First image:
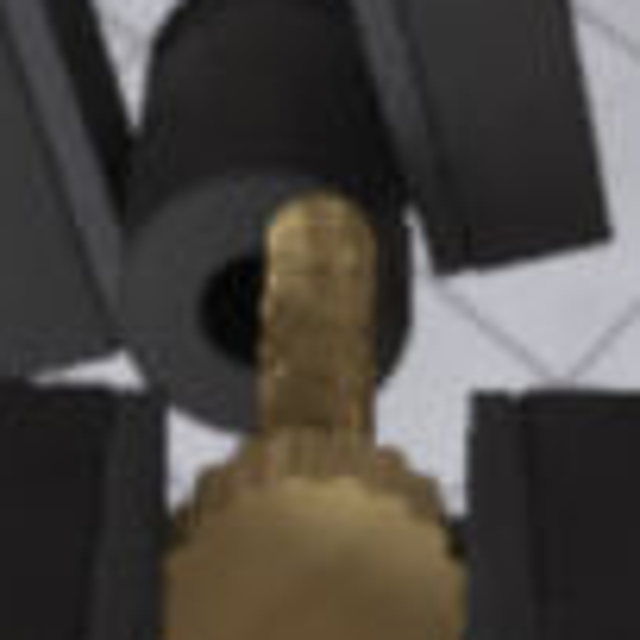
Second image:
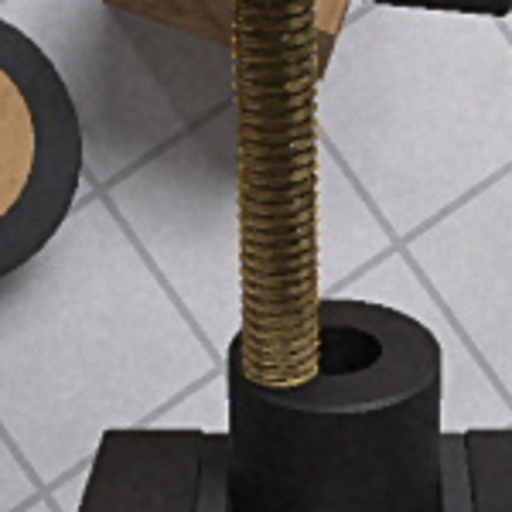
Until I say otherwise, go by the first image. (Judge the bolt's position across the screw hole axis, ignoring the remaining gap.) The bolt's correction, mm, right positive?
-3.0 mm

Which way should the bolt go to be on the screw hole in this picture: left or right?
left

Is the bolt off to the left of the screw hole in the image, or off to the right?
It's off to the right.

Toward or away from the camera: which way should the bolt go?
Away from the camera
